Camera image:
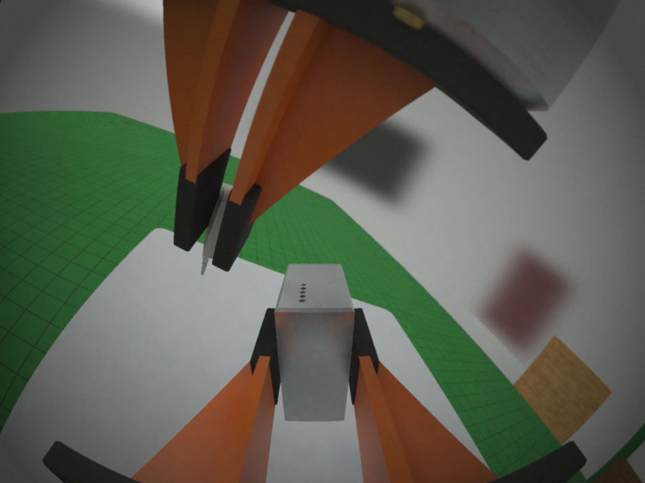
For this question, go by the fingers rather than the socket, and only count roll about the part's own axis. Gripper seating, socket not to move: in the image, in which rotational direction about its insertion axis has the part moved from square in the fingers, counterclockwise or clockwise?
Counterclockwise
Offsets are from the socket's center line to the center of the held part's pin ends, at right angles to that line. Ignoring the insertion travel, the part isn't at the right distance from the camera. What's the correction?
Bring it closer to the camera.
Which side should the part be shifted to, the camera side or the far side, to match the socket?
The camera side, 14.2 mm.
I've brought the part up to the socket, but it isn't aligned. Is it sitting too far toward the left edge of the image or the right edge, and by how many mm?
The left edge, 27.8 mm
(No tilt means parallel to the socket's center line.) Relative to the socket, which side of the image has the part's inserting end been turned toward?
Left
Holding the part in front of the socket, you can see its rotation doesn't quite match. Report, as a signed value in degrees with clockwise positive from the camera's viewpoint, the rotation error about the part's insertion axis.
-21 degrees
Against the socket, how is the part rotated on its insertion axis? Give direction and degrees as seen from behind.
Anticlockwise 21°
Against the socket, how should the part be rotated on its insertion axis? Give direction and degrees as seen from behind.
Clockwise 21°
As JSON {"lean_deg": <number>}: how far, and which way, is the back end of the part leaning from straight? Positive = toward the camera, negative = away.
{"lean_deg": 17}
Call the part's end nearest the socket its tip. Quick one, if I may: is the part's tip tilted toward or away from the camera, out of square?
Away
